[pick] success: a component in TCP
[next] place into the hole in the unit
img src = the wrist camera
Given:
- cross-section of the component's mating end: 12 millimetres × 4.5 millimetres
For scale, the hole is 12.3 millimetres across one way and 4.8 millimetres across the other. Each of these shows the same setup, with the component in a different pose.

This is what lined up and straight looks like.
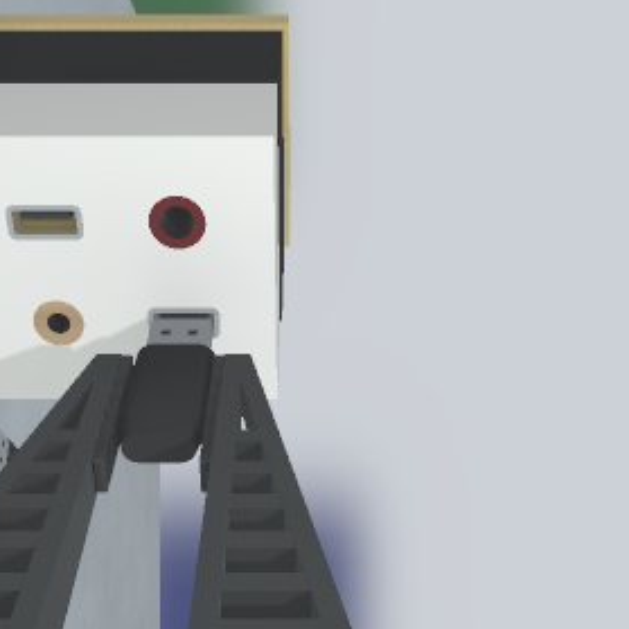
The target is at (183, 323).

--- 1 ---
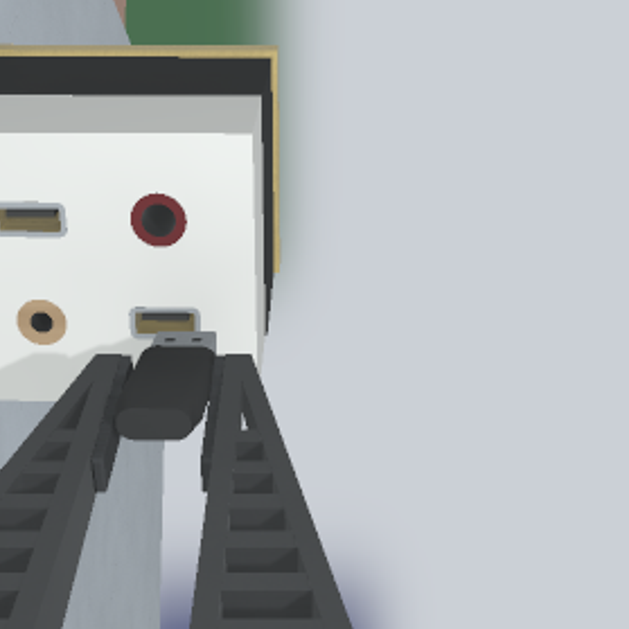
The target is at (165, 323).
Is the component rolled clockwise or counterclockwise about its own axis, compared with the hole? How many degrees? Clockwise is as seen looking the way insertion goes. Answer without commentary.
0.0 degrees

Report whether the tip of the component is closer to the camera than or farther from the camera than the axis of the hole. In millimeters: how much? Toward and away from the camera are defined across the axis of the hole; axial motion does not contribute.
0.5 mm farther

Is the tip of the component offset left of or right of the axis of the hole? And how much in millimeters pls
5.4 mm right

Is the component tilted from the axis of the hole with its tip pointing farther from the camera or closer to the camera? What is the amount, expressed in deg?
5.0 degrees farther
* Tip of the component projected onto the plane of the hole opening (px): (189, 332)

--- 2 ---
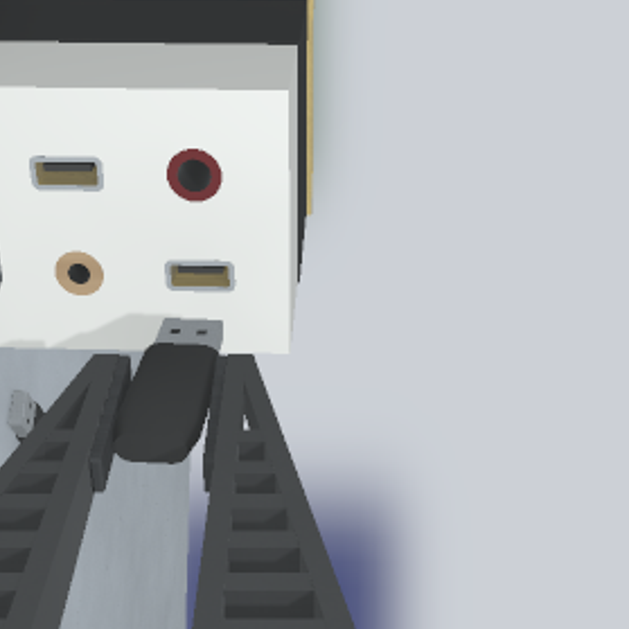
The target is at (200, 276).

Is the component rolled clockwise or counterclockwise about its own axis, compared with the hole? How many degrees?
0.0 degrees

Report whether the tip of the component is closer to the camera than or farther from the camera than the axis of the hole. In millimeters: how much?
5.4 mm farther

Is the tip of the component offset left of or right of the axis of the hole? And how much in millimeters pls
1.7 mm right

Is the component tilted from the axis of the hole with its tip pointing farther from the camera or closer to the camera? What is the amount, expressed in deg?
0.8 degrees closer
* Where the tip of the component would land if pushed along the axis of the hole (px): (201, 300)

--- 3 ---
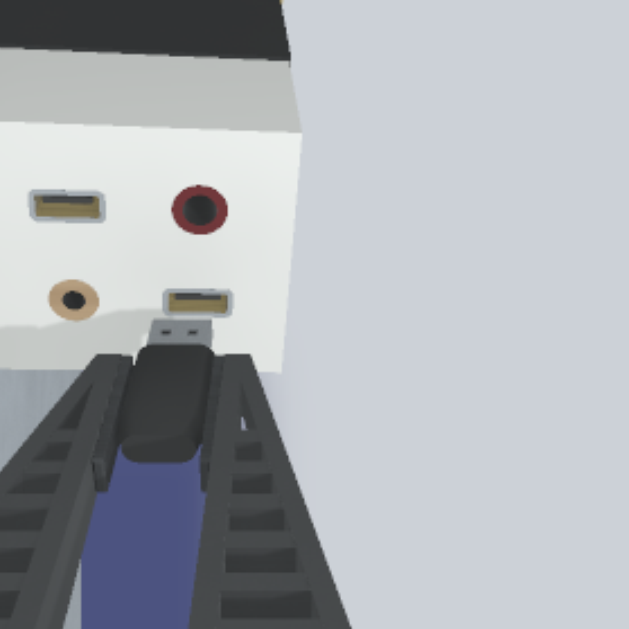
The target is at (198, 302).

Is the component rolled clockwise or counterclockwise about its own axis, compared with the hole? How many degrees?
4.2 degrees counterclockwise

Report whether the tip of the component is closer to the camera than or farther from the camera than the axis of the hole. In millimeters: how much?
0.1 mm closer

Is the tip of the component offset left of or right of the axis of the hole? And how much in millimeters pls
3.1 mm left

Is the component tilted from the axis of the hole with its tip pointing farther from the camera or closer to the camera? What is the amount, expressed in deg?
7.1 degrees farther
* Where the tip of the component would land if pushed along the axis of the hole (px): (183, 302)

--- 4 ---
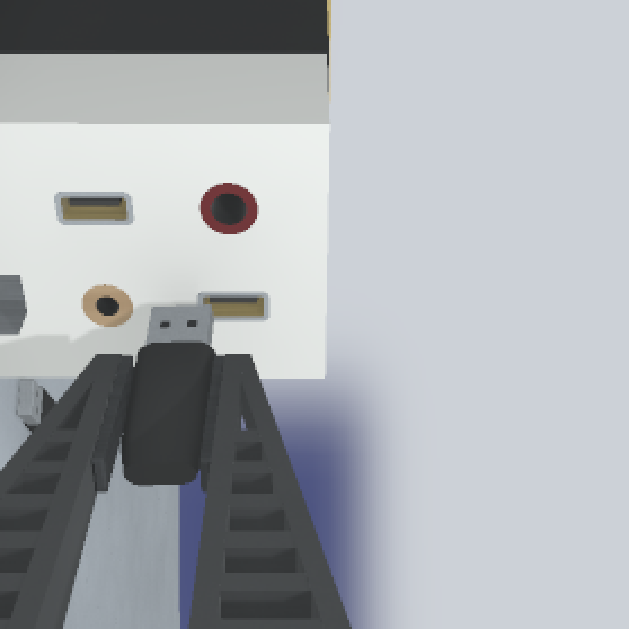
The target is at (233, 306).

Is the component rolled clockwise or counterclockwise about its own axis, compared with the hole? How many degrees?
3.5 degrees counterclockwise

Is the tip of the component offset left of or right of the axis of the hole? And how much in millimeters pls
9.8 mm left

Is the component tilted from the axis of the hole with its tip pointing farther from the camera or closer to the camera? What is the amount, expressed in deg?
6.9 degrees closer
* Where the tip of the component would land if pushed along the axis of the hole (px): (184, 305)

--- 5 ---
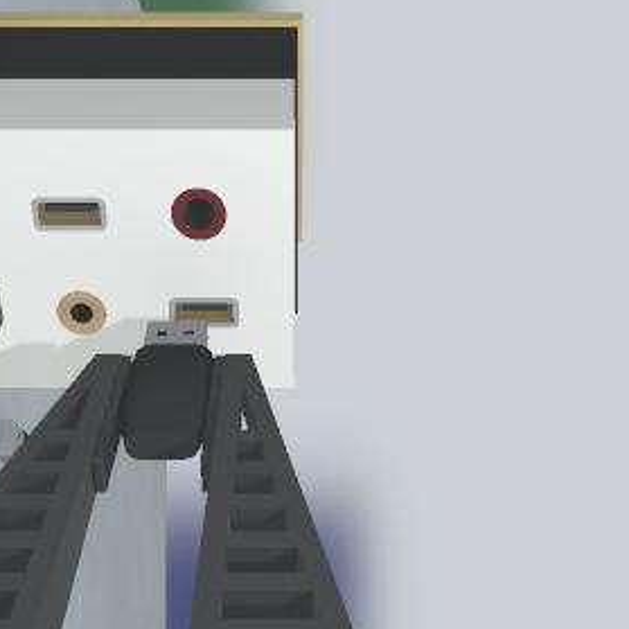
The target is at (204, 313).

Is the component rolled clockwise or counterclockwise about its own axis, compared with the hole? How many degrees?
0.0 degrees

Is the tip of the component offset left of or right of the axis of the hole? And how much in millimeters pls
4.6 mm left

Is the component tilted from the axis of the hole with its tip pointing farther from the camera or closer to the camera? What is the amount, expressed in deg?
1.9 degrees farther
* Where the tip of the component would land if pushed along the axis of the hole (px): (181, 313)

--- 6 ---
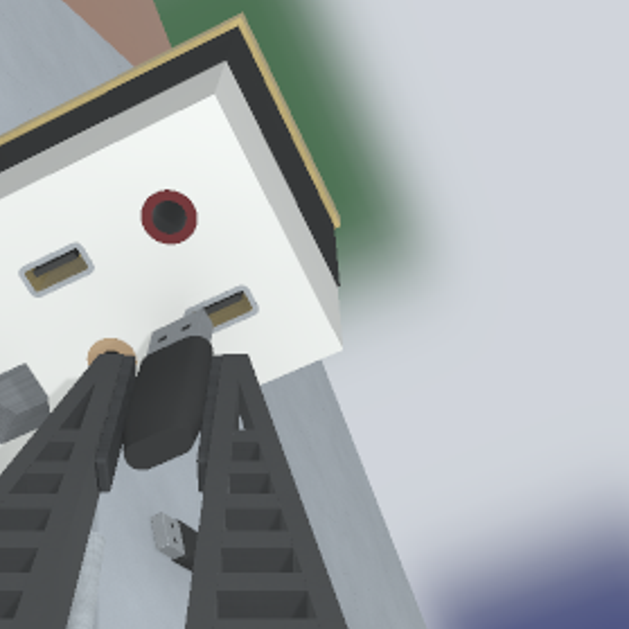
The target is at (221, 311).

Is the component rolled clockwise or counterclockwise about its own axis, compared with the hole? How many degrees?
2.0 degrees counterclockwise

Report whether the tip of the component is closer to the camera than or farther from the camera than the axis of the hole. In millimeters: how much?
4.4 mm farther

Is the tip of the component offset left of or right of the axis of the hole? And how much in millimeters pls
6.9 mm left

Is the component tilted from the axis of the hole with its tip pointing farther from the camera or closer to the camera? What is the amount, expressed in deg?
4.5 degrees closer
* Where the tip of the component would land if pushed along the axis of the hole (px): (183, 324)
